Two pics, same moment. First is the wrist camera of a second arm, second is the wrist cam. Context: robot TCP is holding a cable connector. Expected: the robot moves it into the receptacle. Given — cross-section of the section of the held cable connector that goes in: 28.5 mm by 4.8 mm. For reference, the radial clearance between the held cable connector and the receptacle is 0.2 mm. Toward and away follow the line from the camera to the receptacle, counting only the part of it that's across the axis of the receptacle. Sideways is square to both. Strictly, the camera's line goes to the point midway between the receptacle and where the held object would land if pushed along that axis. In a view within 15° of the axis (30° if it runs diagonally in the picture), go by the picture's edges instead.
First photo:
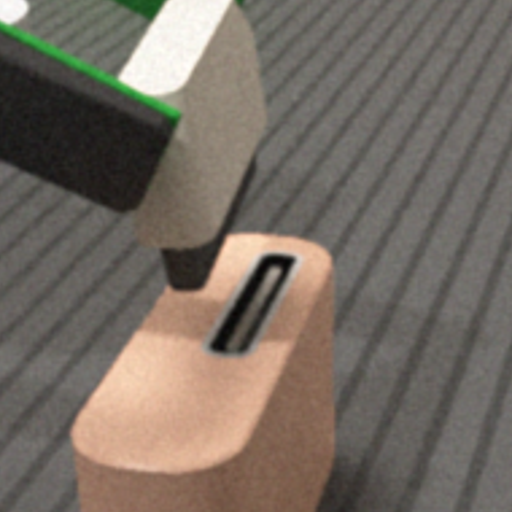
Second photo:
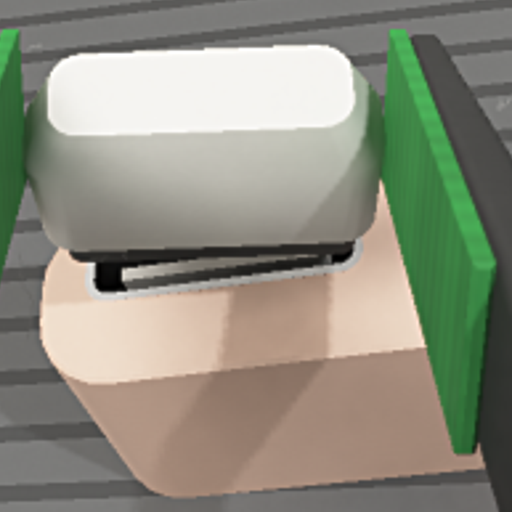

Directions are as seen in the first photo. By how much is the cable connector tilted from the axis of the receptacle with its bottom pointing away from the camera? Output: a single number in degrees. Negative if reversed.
9
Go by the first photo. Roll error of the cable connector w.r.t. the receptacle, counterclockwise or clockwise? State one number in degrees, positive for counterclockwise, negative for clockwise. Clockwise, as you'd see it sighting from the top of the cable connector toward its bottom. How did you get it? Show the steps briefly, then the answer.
Across its bottom, its midline runs from (198, 225) to (233, 225)
Matched to the receptacle, that would run from (198, 225) to (233, 225)
So it's rolled about 0°
=> 0
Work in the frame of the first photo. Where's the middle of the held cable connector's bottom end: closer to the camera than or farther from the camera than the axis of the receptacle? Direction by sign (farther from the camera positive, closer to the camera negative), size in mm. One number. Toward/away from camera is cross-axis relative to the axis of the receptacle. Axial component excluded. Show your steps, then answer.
The first photo: bottom at (216, 225), receptacle at (255, 300)
The second photo: bottom at (211, 237), receptacle at (221, 258)
Let g be the gap along the axis, d the offset away from the first photo's camera, and s the offset to the right in the first photo
s ≈ -4.6 mm
In the first photo it looks 9.9 mm out along the axis: 0.88 g + 0.47 d + 0.01 s = 9.9
In the second photo it looks -0.1 mm across the axis (right is positive): -1.0 d + 0.04 s = -0.1
Solving: g = 11.3 mm, d = -0.1 mm
=> -0.1
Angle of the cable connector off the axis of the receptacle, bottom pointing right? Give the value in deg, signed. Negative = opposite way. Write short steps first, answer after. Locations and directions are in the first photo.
Bottom at (216, 225)
20 mm back along its center line: (186, 88)
If it were straight, that would be at (207, 75)
The difference has a component of 21.0 px left
At about 8.3 px/mm, that's 21.0 / 8.3 = 2.5 mm
Its top leans asin(2.5 / 20) = 7° that way, so its bottom points right
=> 7
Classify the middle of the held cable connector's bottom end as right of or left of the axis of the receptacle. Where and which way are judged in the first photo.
Left
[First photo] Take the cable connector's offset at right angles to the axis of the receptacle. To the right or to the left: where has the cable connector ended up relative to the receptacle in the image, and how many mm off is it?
To the left, 4.6 mm
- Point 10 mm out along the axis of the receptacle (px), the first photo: (252, 232)
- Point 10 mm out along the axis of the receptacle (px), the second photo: (199, 209)
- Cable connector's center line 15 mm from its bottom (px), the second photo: (205, 160)
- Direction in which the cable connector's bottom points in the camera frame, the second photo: [0.04, 0.55, 0.83]
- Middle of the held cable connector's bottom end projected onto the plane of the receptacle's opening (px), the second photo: (235, 292)
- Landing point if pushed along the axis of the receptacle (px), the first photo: (220, 302)
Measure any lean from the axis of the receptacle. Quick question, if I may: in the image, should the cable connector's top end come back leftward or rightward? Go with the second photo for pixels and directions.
It should come back 9° leftward.
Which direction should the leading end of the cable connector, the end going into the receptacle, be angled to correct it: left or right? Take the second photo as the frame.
right
